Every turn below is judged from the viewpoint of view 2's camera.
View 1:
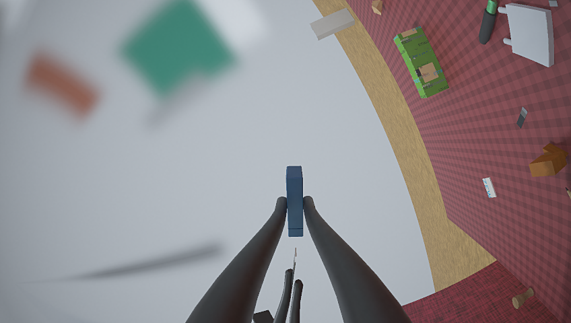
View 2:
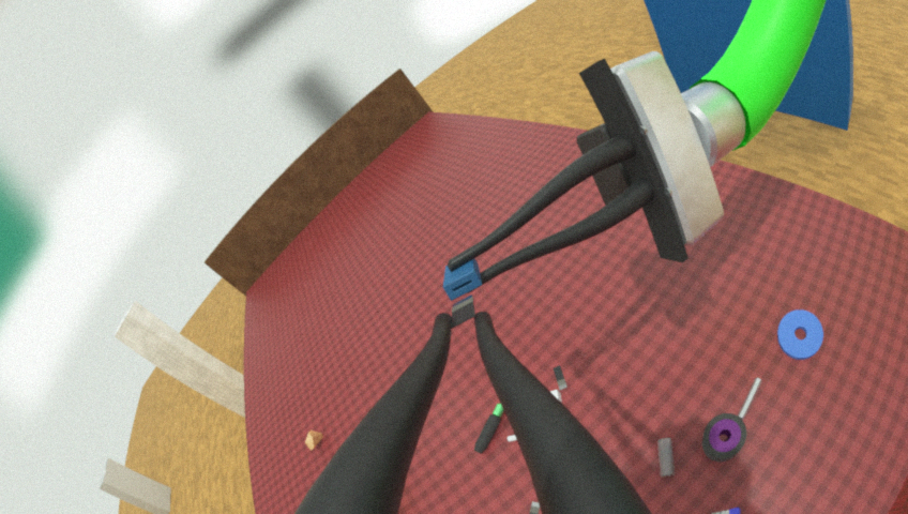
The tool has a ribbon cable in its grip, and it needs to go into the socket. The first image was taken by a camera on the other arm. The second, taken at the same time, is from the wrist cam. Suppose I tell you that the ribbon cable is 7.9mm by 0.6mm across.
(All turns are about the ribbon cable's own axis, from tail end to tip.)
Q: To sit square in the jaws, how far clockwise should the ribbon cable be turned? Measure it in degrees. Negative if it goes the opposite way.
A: 27
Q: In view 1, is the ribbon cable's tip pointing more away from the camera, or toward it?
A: Toward
